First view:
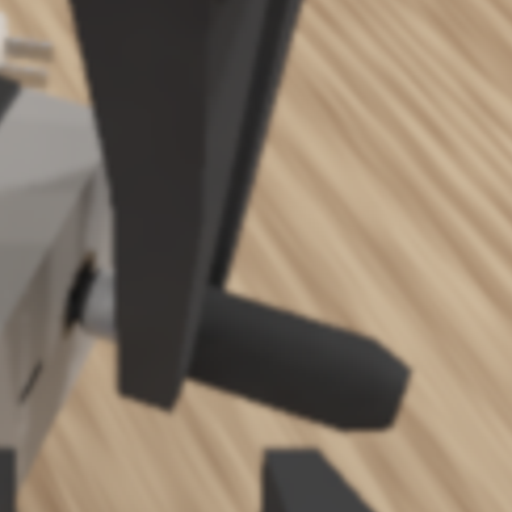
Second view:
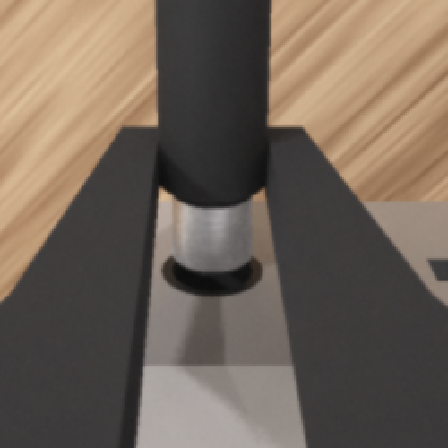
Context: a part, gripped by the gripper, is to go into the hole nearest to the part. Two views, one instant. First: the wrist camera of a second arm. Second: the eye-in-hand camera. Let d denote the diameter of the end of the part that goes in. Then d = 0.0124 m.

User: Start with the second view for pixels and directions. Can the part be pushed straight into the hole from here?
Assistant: Yes. It's lined up and straight, so slide it straight in.
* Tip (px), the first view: (86, 296)
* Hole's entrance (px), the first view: (78, 294)
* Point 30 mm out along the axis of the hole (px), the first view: (248, 350)
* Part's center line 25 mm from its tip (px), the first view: (227, 342)
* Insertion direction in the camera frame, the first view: [-0.93, -0.33, 0.16]
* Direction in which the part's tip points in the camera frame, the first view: [-0.93, -0.32, 0.16]
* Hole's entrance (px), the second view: (212, 270)
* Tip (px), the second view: (212, 262)
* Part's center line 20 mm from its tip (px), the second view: (212, 142)
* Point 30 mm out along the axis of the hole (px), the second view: (213, 86)
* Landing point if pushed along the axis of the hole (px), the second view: (212, 270)
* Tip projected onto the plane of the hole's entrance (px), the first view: (78, 293)
